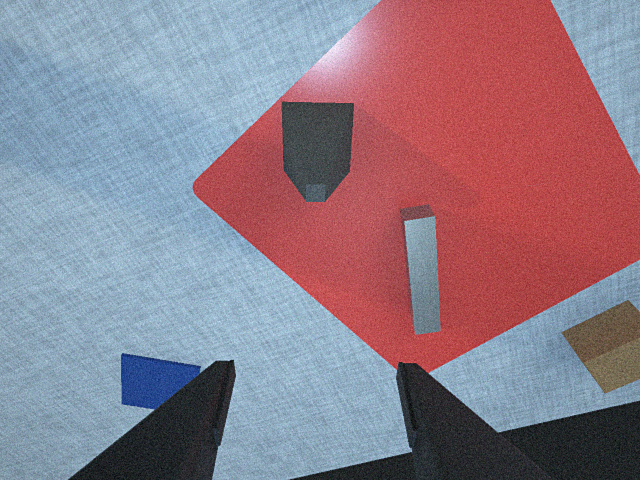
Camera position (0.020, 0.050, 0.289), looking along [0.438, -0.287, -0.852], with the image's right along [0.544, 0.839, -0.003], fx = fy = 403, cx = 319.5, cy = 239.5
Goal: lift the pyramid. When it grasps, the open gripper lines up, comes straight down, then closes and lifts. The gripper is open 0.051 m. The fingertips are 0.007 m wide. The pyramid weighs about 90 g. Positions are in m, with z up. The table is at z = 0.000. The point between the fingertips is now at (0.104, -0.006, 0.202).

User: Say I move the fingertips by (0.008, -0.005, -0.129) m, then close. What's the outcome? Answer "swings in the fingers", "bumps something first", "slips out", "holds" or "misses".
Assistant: misses
